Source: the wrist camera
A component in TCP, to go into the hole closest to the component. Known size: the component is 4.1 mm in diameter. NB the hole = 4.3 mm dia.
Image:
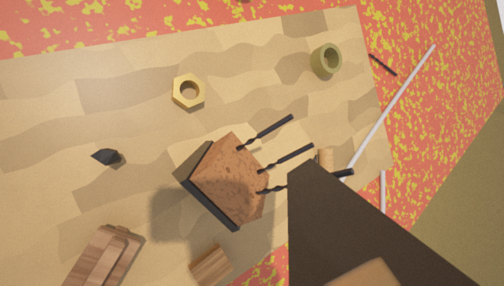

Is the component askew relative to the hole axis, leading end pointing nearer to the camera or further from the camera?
further
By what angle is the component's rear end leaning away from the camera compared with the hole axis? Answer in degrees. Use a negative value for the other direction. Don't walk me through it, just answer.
-7.2
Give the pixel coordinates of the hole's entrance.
(252, 195)
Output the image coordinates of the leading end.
(257, 193)
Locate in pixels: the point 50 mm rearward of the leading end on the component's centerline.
(325, 177)
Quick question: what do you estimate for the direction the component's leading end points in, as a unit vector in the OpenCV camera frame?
[-0.75, 0.31, 0.59]
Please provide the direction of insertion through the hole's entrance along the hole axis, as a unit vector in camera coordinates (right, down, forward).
[-0.77, 0.46, 0.46]
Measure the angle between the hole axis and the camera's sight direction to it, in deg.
56.7°
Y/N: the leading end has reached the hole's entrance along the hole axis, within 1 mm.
no
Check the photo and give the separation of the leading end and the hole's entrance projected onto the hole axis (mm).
3.6 mm
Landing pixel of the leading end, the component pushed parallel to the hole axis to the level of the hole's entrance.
(253, 194)
